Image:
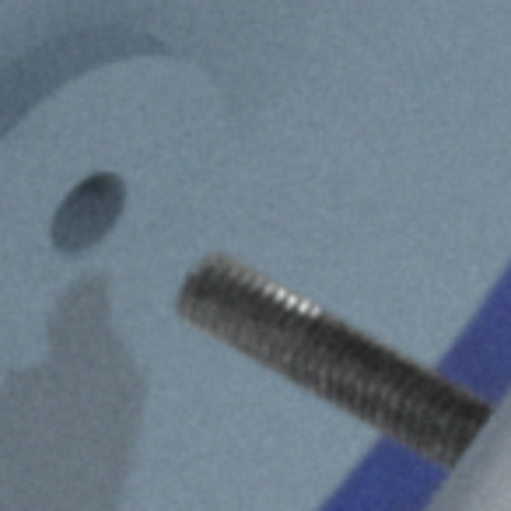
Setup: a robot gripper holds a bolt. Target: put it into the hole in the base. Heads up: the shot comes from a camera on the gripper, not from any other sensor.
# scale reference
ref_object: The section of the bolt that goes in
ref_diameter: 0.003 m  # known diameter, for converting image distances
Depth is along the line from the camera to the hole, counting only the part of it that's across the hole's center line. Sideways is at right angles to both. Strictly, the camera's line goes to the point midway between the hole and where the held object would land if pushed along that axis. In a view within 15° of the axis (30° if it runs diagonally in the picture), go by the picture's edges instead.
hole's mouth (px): (93, 215)
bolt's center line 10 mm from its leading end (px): (431, 414)
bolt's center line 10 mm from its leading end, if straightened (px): (409, 428)
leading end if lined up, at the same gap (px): (199, 288)
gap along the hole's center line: 5.4 mm
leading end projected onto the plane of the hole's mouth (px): (93, 210)
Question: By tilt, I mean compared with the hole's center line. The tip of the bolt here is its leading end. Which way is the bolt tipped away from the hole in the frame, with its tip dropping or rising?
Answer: dropping
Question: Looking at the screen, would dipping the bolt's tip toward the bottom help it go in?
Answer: No
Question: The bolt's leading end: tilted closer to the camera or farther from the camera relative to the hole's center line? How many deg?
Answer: 6 deg closer
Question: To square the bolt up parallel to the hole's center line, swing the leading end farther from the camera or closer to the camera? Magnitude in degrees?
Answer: 6 deg farther
